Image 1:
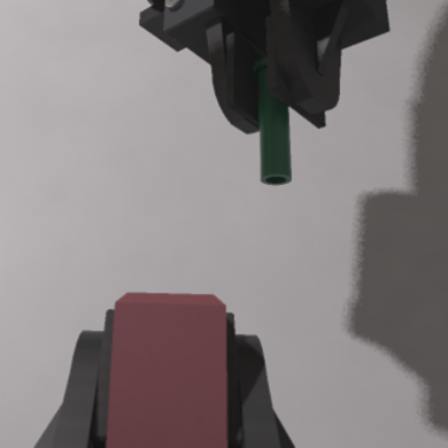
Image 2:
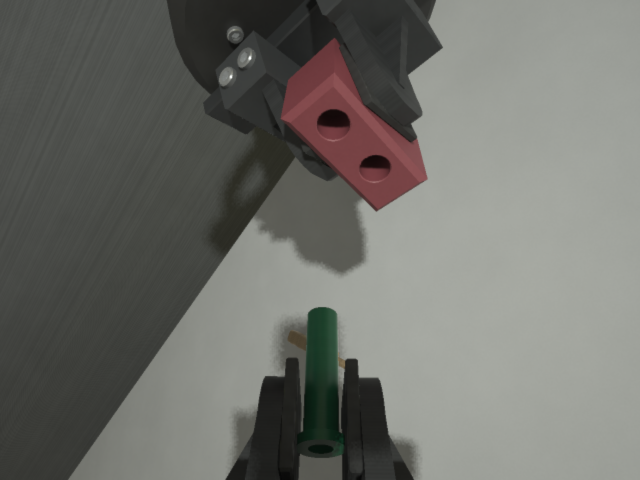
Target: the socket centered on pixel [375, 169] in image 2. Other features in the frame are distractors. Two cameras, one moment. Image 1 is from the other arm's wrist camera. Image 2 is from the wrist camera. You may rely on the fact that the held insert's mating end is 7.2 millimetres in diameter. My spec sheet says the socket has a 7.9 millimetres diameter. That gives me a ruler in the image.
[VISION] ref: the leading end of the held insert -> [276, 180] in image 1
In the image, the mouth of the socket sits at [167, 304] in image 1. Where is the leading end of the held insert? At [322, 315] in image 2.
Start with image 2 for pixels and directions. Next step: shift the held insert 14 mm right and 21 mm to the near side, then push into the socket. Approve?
No. Swing the held insert's rear end 3° to the near side, pivoting on its tip. Then make that move, and push it straight in.
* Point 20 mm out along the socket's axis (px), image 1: [170, 207]
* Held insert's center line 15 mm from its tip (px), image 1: [274, 122]
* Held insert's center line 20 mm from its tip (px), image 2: [321, 395]
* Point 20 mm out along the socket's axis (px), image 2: [380, 219]
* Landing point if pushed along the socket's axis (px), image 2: [324, 234]
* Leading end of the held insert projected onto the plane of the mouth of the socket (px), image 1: [281, 310]
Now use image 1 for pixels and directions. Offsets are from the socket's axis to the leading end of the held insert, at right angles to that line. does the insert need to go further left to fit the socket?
yes
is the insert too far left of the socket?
no
